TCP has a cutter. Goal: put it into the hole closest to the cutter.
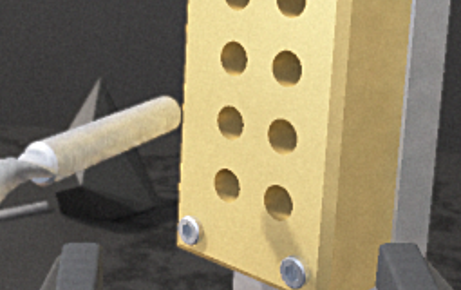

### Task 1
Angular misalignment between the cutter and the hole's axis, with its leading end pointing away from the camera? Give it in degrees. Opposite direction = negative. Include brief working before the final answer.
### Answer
Leading end at (167,112)
30 mm back along its center line: (57,157)
If it were straight, that would be at (13,141)
The difference has a component of 32.9 px towards the camera
At about 4.25 px/mm, that's 32.9 / 4.25 = 7.7 mm
Its tail end leans asin(7.7 / 30) = 15° that way, so its leading end points away from the camera
=> 15
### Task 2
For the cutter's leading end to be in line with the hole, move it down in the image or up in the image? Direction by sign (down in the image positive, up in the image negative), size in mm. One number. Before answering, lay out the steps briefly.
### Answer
Leading end at (167,112), hole at (230,122)
Gap along the axis ≈ 14.7 mm
Pushed straight in, it lands at (226,101)
Its miss has a component of 21.3 px up in the image
Scale that way ≈ 5.73 px/mm
Offset = 21.3 / 5.73 = 3.7 mm
=> 3.7
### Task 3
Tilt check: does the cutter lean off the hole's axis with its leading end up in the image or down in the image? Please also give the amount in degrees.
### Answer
6° up
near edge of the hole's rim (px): (243,120)
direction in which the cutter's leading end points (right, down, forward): [0.49, -0.13, 0.86]
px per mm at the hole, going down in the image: 5.7
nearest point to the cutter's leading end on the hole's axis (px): (171,135)
